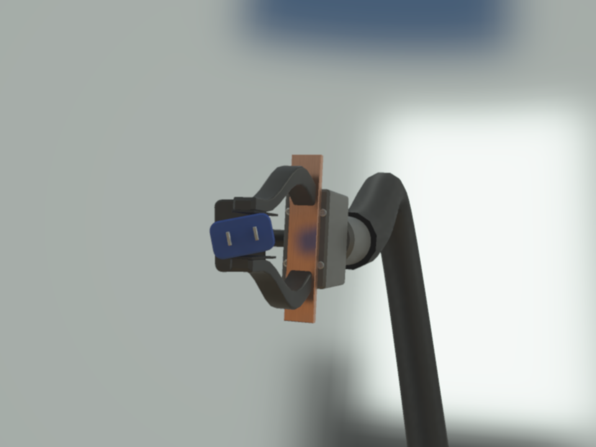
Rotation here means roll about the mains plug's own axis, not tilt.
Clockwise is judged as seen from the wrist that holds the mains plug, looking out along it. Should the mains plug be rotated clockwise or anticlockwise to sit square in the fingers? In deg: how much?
14° anticlockwise

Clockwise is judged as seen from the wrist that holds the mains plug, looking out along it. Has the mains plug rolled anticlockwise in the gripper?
no

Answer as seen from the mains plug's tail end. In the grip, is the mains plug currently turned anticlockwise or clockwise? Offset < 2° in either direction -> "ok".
clockwise
